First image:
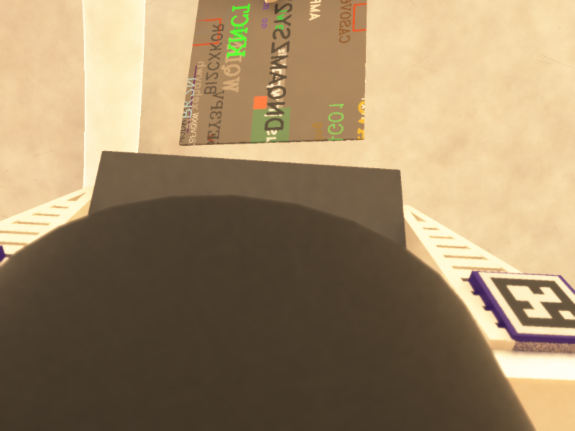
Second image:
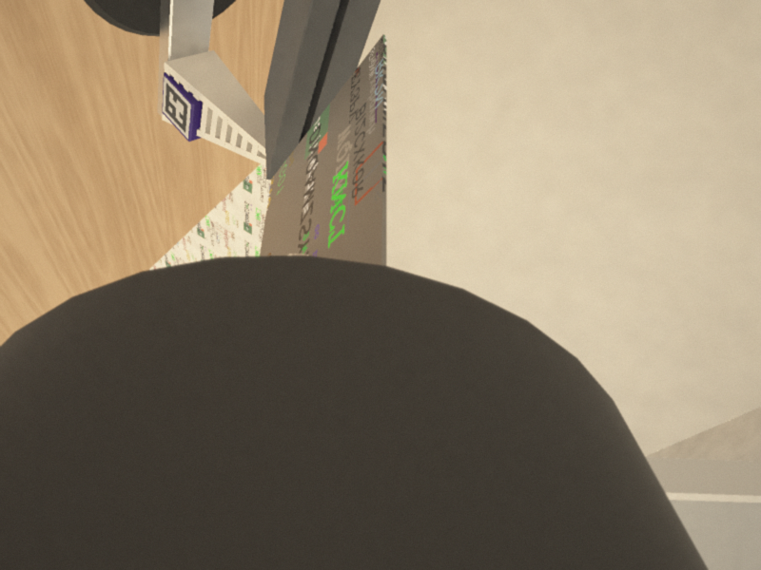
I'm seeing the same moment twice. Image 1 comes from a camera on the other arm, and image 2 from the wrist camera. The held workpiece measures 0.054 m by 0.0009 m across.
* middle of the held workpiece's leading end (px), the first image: (266,142)
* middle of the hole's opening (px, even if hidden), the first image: (242,171)
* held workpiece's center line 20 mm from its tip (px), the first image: (272,80)
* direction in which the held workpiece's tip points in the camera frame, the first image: [-0.07, 0.97, -0.25]
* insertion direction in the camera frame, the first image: [-0.04, 0.92, -0.38]
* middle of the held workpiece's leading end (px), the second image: (321,116)
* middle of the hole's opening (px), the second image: (324,70)
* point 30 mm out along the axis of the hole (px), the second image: (334,155)
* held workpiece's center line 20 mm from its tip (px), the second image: (316,174)
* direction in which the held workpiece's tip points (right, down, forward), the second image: [0.01, -0.83, 0.56]
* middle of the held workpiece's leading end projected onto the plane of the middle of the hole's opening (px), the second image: (318,90)
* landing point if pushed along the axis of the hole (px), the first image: (265,173)
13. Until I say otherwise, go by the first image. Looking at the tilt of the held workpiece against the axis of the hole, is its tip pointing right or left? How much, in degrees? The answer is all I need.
left, 1 degree
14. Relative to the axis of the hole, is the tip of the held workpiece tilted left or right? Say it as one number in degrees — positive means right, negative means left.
-1
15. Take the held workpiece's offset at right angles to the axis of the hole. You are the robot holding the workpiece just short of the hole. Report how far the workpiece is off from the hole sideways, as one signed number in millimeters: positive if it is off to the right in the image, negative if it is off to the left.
+6.3 mm
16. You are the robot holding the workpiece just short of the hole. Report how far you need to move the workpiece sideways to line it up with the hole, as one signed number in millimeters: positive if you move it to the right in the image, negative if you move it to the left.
-6.3 mm
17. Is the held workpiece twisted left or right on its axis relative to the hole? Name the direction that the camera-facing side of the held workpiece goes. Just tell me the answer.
left
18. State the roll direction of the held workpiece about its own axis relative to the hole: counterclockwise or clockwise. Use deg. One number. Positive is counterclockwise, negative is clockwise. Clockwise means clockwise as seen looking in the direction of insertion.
-16
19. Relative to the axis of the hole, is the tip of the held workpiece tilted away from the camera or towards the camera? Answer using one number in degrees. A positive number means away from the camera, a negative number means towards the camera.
+8
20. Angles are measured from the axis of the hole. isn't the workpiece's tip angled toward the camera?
no
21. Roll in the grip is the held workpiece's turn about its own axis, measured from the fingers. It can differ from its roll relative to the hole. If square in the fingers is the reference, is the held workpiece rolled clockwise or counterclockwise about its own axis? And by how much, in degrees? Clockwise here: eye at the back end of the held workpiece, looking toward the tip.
clockwise, 30 degrees
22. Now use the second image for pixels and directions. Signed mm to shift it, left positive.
-2.0 mm
